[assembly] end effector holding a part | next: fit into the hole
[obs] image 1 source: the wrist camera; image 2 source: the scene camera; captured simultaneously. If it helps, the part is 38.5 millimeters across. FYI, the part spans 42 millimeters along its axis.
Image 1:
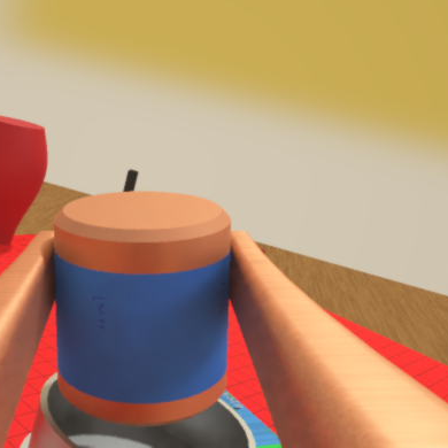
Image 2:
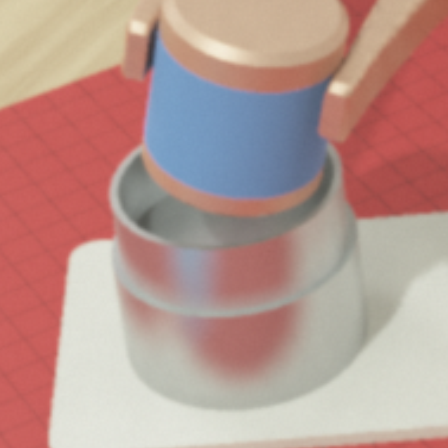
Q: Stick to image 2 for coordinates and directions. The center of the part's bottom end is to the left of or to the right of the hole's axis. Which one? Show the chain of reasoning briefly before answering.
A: Lower end at [231, 166], hole at [226, 180]
Gap along the axis ≈ 5.7 mm
Pushed straight in, it lands at [234, 188]
Its miss has a component of 7.4 px right
Scale that way ≈ 4.69 px/mm
Offset = 7.4 / 4.69 = 1.6 mm
Final answer: Right
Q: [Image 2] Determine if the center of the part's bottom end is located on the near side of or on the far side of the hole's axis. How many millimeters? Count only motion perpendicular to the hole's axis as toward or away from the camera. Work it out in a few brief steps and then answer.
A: Image 2: lower end at [231, 166], hole at [226, 180]
Image 1: lower end at [142, 384], hole at [148, 415]
Let g be the gap along the axis, d the offset away from image 2's camera, and s the offset to the right in image 2
s ≈ 1.6 mm
In image 2 it looks 2.7 mm out along the axis: 0.83 g + 0.56 d = 2.7
In image 1 it looks 6.1 mm out along the axis: 0.89 g - 0.4 d - 0.25 s = 6.1
Solving: g = 5.7 mm, d = -3.6 mm
Final answer: 3.6 mm to the near side
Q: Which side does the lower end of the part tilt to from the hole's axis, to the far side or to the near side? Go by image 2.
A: Far side
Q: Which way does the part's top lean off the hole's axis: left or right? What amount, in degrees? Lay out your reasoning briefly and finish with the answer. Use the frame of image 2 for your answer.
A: Lower end at [231, 166]
30 mm back along its center line: [250, 50]
If it were straight, that would be at [215, 47]
The difference has a component of 34.1 px right
At about 4.84 px/mm, that's 34.1 / 4.84 = 7.0 mm
Its top leans asin(7.0 / 30) = 13° that way, so its lower end points left
Final answer: 13° right
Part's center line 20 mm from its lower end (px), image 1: [142, 301]
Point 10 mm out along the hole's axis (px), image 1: [159, 374]
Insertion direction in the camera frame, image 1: [-0.24, 0.96, 0.14]
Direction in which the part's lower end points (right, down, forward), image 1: [0.00, 0.98, 0.18]
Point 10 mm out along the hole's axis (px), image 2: [220, 141]
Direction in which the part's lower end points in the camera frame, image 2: [-0.16, 0.81, 0.56]
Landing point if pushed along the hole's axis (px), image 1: [136, 406]
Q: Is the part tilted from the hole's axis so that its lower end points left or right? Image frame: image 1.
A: Right
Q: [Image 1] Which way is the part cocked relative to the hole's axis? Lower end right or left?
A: Right
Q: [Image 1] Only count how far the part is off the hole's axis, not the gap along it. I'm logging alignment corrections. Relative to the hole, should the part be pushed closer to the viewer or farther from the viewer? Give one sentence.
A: It should be pushed closer to the viewer.
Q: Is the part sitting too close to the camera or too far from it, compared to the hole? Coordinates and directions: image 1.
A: Too far
